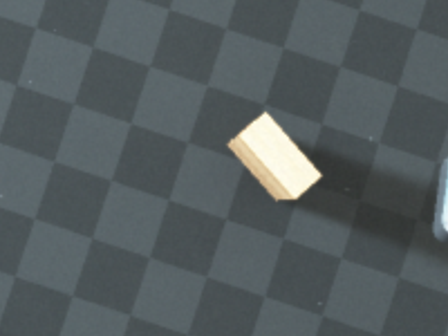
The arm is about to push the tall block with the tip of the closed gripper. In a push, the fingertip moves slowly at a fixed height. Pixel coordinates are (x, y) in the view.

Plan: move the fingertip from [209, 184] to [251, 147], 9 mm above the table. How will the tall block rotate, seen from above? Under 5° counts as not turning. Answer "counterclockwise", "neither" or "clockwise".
clockwise
